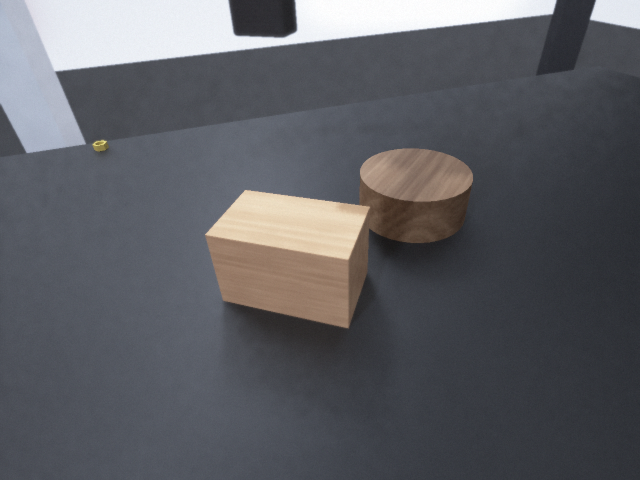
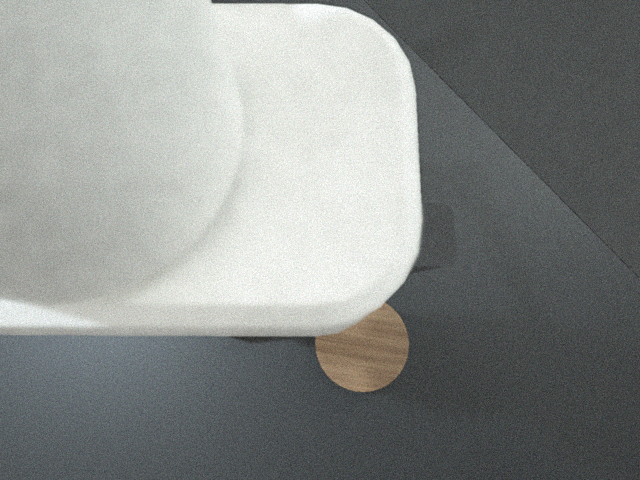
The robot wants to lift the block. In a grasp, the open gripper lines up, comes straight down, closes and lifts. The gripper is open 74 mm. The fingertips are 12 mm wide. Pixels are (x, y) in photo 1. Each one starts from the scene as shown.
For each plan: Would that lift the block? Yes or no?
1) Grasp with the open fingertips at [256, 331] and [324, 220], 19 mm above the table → Yes
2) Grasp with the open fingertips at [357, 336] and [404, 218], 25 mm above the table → No
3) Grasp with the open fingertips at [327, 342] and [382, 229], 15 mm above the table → Yes
